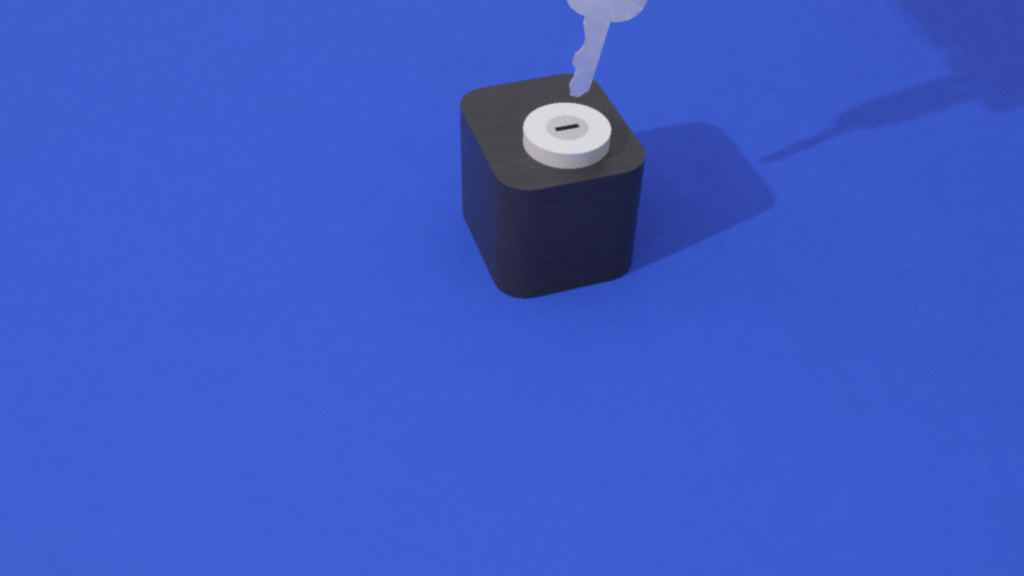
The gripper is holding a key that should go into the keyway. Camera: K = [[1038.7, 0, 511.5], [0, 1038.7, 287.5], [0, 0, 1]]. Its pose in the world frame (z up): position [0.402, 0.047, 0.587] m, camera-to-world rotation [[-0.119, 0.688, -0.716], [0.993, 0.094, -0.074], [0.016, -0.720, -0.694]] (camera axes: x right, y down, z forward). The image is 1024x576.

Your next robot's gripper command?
Swing the key's back end 12° to the left and 7° nearer to the camera, pivoting on its bottom. Turn it 17° anticlockwise, as seen from its back end. Shift the key 1.6 mm to the left and 0.5 mm nearer to the camera. Then push it straight in.

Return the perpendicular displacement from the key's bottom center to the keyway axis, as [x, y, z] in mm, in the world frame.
[0.6, -1.5, 0.0]

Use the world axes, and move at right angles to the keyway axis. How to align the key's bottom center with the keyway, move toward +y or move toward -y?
-y

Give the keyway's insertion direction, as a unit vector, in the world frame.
[0.00, 0.00, -1.00]
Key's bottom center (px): (574, 94)
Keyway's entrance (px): (567, 127)
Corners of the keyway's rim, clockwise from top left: (554, 127), (577, 123), (580, 127), (556, 131)
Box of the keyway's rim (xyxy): [554, 123, 580, 131]
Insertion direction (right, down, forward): [-0.02, 0.72, 0.69]
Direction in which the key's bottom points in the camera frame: [-0.23, 0.77, 0.60]
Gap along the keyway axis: 12.1 mm
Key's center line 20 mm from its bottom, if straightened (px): (578, 38)
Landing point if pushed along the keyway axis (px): (572, 126)
